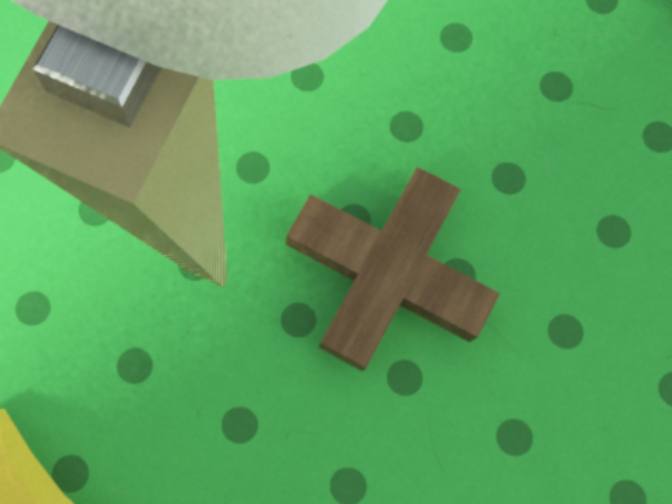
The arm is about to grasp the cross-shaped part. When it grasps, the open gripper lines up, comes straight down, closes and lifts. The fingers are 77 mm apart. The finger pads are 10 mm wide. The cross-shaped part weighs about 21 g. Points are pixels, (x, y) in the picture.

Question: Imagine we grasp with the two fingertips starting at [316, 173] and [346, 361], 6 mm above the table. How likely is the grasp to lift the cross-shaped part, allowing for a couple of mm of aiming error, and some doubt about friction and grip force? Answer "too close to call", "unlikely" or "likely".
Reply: too close to call
